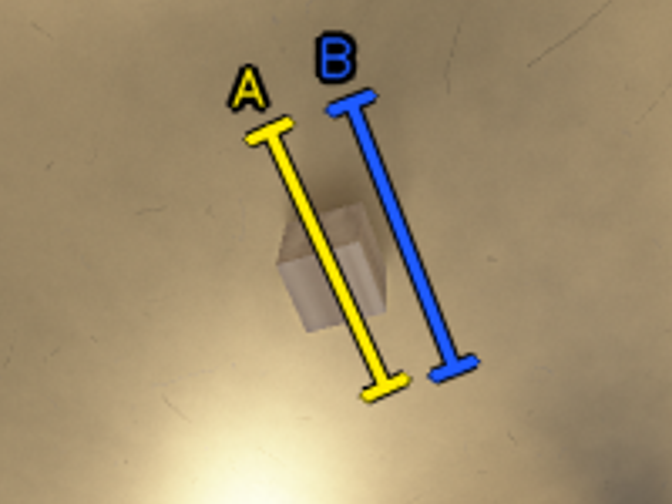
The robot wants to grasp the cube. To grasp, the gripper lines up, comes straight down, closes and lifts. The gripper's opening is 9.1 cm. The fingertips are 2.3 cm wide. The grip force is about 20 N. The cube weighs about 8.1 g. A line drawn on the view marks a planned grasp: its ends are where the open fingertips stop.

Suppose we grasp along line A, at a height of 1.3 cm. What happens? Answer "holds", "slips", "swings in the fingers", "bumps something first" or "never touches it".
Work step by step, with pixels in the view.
Open fingertips: [269, 131] and [385, 387]
Way in: clear.
The fingers overlap it by 1.0 cm from their tips.
Width at the pads: 2.3 cm
Once gripped, the pads press on it head-on.
Weight: about 8.1 g
Center of mass: [334, 267], 0.2 cm horizontally from the middle of where it's gripped
The pads can hold that.
Answer: holds
